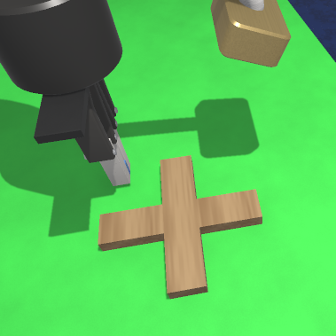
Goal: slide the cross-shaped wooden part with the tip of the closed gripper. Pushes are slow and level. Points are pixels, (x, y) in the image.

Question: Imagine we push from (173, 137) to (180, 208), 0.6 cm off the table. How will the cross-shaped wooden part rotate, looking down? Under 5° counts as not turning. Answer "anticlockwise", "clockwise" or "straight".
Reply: straight
